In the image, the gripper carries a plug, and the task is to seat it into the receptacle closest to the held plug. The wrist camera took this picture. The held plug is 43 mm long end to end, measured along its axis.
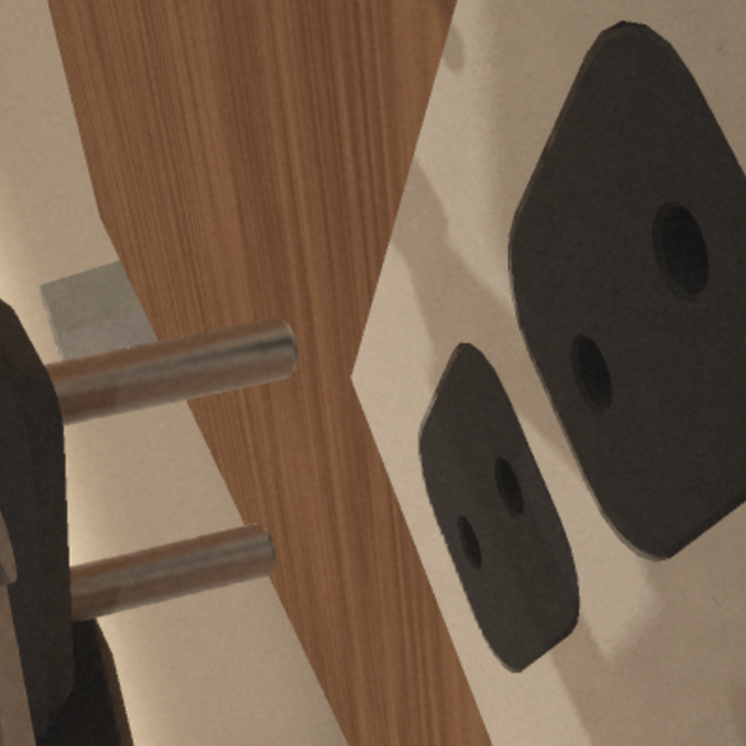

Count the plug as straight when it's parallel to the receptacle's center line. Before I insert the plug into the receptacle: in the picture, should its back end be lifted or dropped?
Dropped
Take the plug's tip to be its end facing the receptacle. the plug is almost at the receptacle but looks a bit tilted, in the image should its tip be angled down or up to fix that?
its tip should be angled up.
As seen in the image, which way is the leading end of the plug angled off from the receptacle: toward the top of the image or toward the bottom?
bottom
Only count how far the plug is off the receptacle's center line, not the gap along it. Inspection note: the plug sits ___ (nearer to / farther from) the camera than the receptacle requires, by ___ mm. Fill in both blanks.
Farther from, 4.5 mm
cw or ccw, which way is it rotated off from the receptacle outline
ccw
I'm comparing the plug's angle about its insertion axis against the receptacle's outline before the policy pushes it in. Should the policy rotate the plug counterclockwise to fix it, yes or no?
No.
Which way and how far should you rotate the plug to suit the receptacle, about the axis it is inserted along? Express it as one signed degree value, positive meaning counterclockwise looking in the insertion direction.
-29.5°
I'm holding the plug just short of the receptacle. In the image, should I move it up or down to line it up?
up
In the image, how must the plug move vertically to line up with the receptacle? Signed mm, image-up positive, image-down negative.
+1.9 mm
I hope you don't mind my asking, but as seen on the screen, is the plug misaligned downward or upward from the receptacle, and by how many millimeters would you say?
Downward, 1.9 mm
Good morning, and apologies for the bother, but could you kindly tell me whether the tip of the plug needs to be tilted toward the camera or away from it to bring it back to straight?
Toward
